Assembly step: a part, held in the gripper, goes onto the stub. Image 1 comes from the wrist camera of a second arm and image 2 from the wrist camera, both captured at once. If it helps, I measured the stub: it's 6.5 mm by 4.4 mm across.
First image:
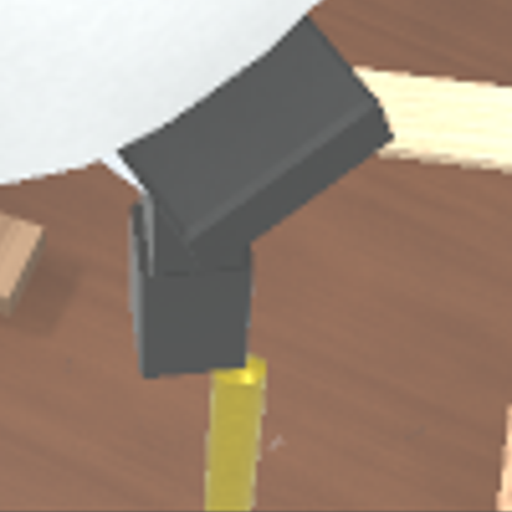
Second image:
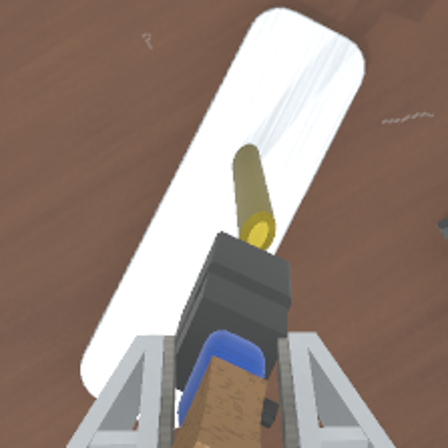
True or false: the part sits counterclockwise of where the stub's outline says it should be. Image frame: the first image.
True.

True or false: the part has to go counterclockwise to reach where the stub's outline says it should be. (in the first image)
False.

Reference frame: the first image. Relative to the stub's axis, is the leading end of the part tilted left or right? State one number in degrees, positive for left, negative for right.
0

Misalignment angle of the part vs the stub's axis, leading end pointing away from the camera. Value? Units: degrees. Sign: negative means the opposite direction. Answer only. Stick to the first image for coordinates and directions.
-3

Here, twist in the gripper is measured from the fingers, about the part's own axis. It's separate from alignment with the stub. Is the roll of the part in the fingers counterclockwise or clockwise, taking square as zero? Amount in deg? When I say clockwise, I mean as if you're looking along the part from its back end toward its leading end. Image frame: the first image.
clockwise, 25°

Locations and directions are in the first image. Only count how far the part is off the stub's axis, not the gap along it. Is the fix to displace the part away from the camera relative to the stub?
Yes

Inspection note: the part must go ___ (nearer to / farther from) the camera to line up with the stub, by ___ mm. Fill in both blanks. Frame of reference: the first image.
Farther from, 0.7 mm
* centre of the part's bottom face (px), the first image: [188, 337]
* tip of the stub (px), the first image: [240, 364]
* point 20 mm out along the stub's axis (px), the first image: [248, 274]
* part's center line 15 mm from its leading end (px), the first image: [191, 262]
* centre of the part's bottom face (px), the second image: [235, 290]
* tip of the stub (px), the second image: [257, 236]
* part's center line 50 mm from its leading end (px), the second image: [217, 414]
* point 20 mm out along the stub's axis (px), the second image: [263, 271]
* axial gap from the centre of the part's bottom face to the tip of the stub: 6.5 mm
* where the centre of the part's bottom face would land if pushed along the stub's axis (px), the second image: [235, 278]
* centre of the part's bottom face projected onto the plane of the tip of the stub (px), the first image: [187, 365]

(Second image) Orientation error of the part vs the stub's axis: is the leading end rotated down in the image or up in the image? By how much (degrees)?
down, 1°

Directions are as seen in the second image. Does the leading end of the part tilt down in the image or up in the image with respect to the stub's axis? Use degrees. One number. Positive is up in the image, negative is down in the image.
-1

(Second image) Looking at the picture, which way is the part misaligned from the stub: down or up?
Down

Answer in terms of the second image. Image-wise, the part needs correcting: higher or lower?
Higher
